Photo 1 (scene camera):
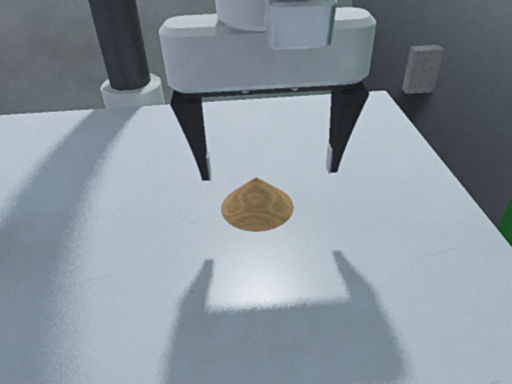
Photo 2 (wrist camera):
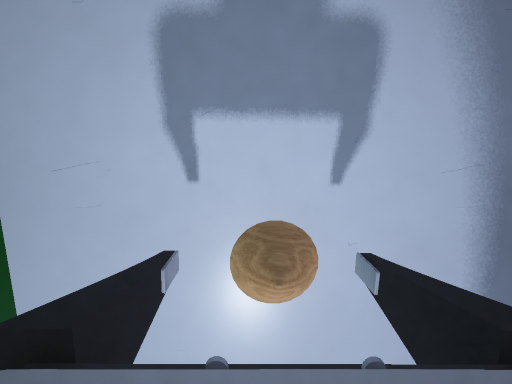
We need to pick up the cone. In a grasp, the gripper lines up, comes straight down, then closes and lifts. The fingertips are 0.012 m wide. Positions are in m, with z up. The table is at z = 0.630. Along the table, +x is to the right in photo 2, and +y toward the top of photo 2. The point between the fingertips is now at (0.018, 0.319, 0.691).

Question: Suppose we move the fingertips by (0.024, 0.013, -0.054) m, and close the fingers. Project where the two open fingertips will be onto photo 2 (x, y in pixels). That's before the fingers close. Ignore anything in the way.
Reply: (230, 212) and (357, 214)

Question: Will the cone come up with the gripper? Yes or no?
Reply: No

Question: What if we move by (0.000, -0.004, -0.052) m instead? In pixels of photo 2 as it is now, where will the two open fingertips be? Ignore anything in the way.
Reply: (199, 235) and (326, 237)

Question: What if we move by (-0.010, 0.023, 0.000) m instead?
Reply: (157, 219) and (339, 221)
